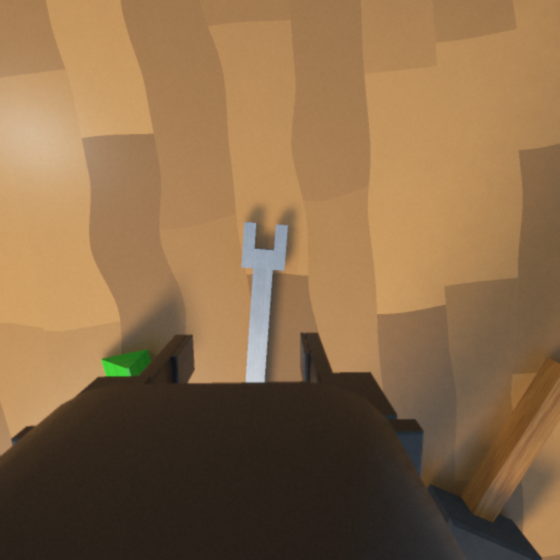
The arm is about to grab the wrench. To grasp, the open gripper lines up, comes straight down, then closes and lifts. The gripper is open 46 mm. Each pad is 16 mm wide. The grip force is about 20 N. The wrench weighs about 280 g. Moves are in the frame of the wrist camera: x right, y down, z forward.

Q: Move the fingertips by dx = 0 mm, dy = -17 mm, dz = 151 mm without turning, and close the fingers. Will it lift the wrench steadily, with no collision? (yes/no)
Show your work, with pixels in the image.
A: Open fingertips: (237, 297) and (290, 296)
Their height above the table: 7 mm
Way in: clear.
The fingers overlap it by 3 mm from their tips.
Width at the pads: 17 mm
Once gripped, the pads press on it head-on.
Weight: about 280 g
Center of mass: (259, 326), 28 mm horizontally from the middle of where it's gripped
The pads can hold that.
Answer: yes

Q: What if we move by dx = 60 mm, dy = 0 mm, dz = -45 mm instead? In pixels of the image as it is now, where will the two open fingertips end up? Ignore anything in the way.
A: (353, 380) and (502, 377)

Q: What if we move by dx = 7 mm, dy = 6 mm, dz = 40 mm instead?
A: (224, 347) and (308, 346)

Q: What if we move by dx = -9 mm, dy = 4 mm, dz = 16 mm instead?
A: (182, 353) and (278, 351)

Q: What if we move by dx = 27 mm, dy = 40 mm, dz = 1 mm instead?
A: (255, 442) and (360, 440)

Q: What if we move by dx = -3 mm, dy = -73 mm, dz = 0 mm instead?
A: (188, 183) and (293, 181)

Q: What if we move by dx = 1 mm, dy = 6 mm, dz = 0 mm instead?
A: (197, 365) and (302, 363)

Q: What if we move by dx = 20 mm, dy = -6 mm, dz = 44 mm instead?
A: (248, 325) and (330, 324)

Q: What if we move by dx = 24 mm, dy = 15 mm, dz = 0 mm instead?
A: (248, 387) and (354, 385)
